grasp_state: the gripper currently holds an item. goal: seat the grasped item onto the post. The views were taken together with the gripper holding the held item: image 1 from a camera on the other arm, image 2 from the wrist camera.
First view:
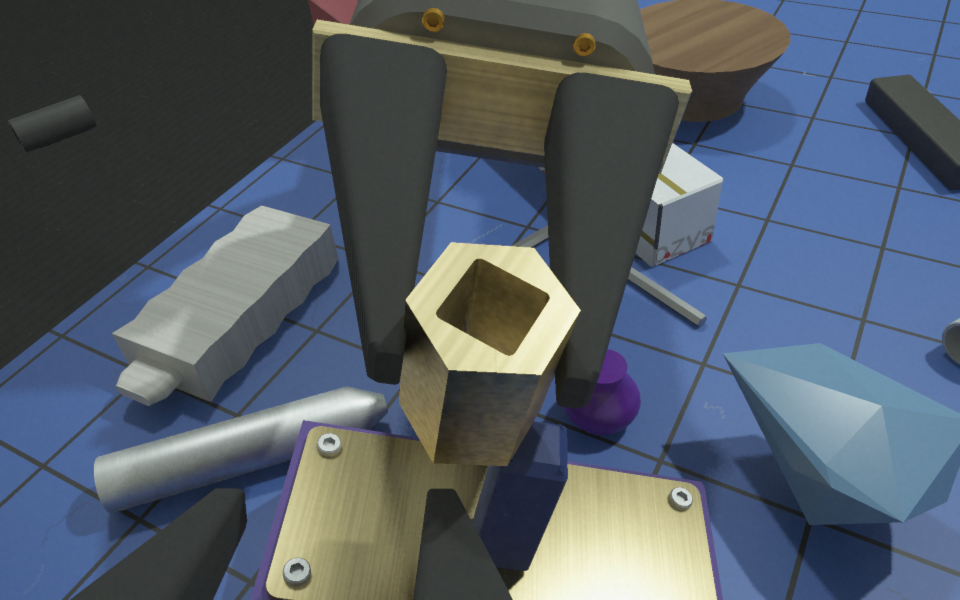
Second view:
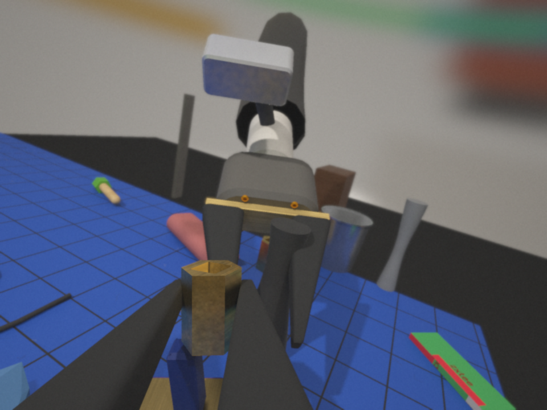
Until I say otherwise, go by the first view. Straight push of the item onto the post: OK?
Not yet. Tilt the item's back end 11.9 degrees farther from the camera, pivoting on its leading end. Roll it 24.1 degrees counterclockwise, as seen from its back end. Shift the item 13.6 mm right. Then guide it straight on.
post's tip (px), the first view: (536,442)
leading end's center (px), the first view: (470,407)
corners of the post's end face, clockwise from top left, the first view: (510,415), (563,424), (564,470), (507,461)
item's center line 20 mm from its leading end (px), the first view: (483,351)
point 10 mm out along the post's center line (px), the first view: (548,409)
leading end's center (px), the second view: (211,341)
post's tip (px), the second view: (183,345)
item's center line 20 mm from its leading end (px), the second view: (211,297)
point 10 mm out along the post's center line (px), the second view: (181,327)
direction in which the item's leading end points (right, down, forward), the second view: [-0.02, 1.00, 0.09]
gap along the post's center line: 4.5 mm
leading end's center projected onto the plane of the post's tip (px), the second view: (211,349)
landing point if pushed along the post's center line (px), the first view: (466,421)

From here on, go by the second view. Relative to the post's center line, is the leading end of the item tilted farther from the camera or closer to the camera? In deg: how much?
10.7 degrees closer

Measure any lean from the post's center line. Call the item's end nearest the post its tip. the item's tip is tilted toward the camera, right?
yes
